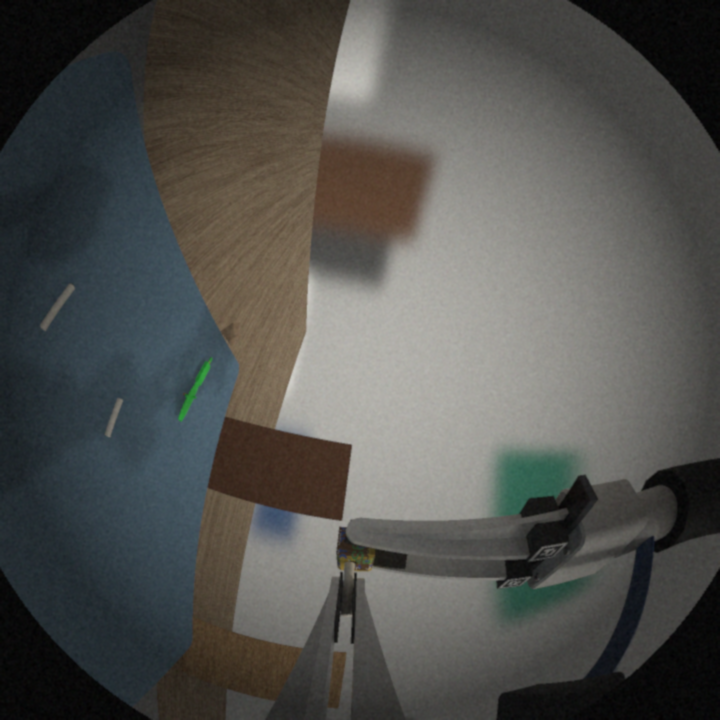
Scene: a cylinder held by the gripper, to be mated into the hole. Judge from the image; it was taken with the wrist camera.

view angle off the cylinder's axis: 66 degrees
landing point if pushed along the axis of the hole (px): (349, 562)
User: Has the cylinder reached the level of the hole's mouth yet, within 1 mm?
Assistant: yes
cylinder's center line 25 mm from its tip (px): (346, 607)
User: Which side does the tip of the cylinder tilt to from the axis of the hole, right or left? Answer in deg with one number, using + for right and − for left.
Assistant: -1
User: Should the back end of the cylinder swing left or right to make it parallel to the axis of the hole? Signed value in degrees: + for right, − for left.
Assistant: -1
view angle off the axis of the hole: 68 degrees
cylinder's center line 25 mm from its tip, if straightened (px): (345, 608)
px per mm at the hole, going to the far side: 0.7
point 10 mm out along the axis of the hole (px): (351, 580)
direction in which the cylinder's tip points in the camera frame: [0.03, -0.35, 0.94]
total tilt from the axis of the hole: 3 degrees
